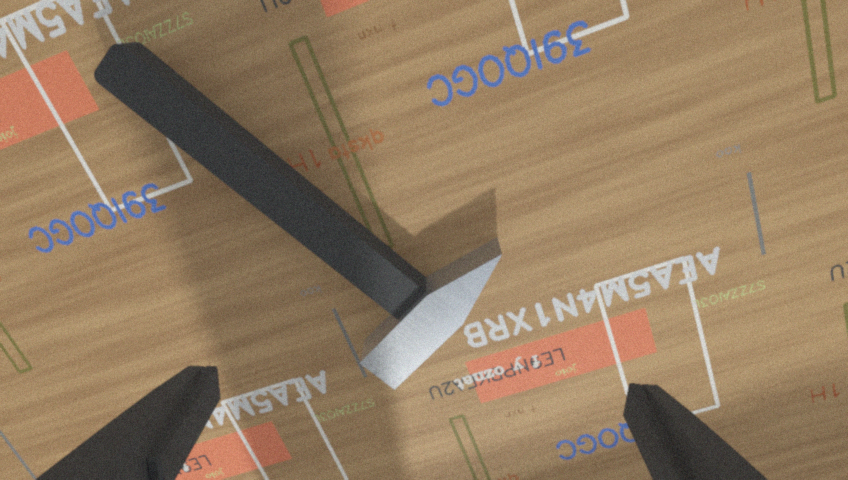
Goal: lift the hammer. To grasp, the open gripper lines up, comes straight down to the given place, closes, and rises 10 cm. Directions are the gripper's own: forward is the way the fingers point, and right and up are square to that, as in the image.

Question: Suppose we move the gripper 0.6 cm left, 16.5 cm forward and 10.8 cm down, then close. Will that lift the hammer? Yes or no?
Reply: No

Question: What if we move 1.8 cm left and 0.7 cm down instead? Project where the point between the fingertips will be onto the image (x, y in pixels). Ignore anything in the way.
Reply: (332, 416)

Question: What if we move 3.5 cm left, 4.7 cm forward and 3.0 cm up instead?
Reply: (292, 173)

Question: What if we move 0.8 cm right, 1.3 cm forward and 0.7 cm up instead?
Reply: (462, 327)

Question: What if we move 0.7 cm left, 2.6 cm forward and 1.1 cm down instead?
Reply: (396, 363)

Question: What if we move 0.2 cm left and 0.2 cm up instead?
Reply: (411, 379)
